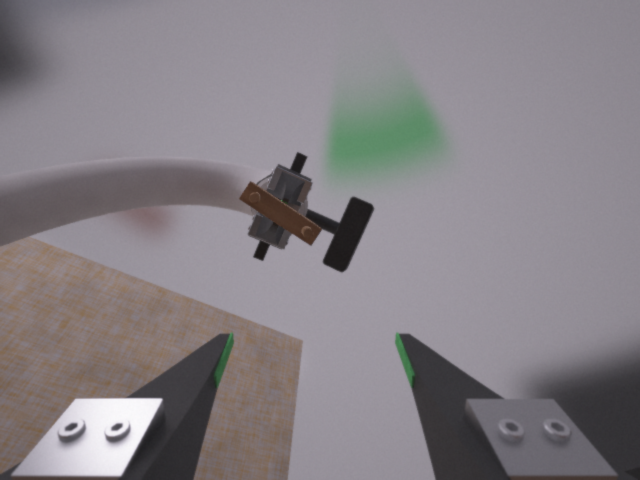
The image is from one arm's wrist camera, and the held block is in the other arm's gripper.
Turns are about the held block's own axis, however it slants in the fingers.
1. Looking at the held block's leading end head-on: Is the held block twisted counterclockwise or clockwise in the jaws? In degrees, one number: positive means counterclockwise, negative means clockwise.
-10
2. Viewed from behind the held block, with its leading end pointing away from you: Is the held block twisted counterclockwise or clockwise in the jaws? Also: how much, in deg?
10° counterclockwise
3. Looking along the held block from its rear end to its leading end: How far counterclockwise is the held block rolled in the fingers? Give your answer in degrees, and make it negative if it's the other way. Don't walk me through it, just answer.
10
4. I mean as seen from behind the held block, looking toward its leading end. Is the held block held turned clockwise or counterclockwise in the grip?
Counterclockwise
